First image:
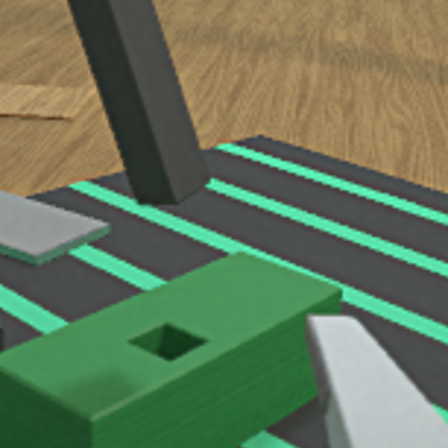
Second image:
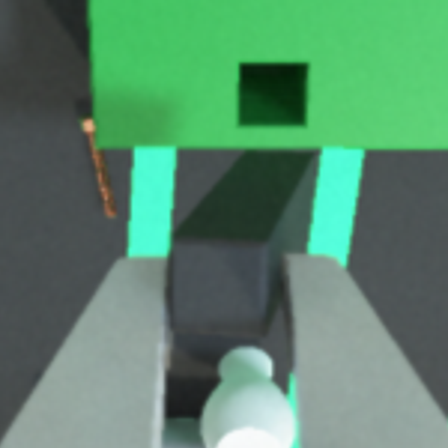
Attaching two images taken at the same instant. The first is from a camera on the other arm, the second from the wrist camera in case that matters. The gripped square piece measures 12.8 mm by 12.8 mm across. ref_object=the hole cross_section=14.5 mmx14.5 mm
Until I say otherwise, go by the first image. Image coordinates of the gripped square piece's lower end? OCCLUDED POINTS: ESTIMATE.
x=175, y=195
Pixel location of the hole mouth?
x=167, y=340
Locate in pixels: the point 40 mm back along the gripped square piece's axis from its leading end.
x=120, y=31
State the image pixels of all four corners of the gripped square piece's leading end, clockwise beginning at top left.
x=142, y=206, x=172, y=187, x=208, y=184, x=177, y=204
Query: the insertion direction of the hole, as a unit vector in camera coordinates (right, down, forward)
[-0.01, 0.93, 0.37]
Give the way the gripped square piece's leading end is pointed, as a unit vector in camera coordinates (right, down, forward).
[0.32, 0.91, 0.27]
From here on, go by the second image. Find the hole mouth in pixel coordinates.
x=272, y=95
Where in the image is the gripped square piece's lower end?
x=280, y=184
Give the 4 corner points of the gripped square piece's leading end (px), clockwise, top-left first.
x=250, y=153, x=311, y=155, x=310, y=216, x=249, y=213
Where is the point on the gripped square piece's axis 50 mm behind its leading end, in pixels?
x=238, y=252
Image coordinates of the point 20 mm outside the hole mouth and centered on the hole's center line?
x=276, y=137
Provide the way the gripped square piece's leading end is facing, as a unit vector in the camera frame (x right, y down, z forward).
[0.18, -0.17, 0.97]
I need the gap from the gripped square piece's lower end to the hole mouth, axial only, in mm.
38 mm
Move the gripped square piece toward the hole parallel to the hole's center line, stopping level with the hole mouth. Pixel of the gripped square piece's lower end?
x=271, y=98
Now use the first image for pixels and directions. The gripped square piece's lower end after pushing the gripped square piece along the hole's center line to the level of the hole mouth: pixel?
x=169, y=341
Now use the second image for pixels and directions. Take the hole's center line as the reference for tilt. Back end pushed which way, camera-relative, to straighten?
Away from the camera.
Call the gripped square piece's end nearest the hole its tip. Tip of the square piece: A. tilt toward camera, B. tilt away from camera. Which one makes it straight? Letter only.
A
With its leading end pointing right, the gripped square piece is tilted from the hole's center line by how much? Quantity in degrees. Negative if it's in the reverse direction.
8
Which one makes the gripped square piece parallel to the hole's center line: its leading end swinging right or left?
left
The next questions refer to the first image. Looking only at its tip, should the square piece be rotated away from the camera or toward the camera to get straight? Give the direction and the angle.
Away from the camera, 4°
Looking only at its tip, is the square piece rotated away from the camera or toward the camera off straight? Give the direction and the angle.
Toward the camera, 4°
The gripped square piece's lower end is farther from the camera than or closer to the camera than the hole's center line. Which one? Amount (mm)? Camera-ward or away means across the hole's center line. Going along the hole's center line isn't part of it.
closer, 1 mm
